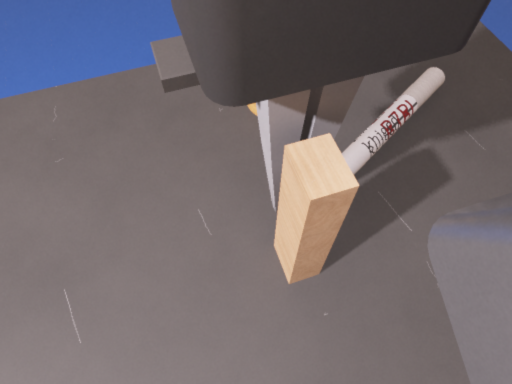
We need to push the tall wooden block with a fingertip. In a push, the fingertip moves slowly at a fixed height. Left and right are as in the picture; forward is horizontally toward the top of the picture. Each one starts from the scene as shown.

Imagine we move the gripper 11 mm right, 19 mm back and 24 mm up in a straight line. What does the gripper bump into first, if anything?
The tall wooden block

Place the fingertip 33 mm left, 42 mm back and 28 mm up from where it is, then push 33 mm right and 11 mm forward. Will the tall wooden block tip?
Yes
